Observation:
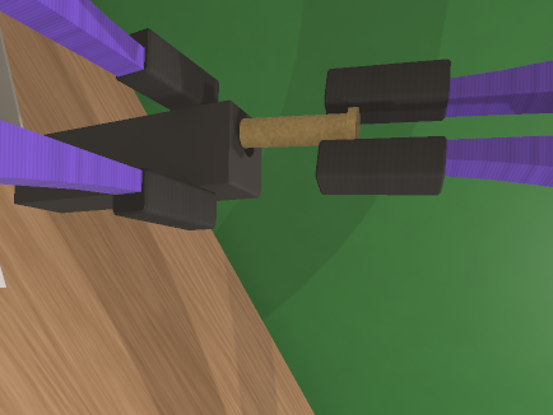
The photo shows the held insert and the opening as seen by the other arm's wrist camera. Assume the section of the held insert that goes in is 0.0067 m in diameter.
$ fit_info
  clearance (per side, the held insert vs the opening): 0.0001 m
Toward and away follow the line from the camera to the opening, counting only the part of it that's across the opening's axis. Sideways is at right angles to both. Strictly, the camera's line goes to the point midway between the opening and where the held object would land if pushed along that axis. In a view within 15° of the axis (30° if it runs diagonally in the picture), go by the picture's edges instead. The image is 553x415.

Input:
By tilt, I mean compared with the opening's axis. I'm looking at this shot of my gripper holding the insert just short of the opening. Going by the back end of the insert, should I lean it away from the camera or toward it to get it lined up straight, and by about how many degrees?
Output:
Toward the camera, 5.9°
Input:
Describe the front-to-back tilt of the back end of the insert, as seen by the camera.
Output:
Leaning away from the camera
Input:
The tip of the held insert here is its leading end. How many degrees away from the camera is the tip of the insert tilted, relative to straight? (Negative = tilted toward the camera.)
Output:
-5.9°
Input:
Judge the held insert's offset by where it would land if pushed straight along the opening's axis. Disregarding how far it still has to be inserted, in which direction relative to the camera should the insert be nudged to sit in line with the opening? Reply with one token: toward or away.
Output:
away
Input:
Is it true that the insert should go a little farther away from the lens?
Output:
Yes
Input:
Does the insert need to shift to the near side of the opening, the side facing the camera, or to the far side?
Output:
far
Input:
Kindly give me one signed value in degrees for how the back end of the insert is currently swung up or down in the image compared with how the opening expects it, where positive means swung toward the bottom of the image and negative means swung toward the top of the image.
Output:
+5.3°
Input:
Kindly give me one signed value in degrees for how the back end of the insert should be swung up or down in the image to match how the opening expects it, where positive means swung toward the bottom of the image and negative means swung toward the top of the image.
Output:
-5.3°
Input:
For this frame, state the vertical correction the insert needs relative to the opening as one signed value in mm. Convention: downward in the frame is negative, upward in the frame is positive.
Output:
-2 mm
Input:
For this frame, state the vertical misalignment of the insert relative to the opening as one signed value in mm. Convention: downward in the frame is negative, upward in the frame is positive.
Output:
+2 mm
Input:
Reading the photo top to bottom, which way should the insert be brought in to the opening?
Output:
Toward the bottom
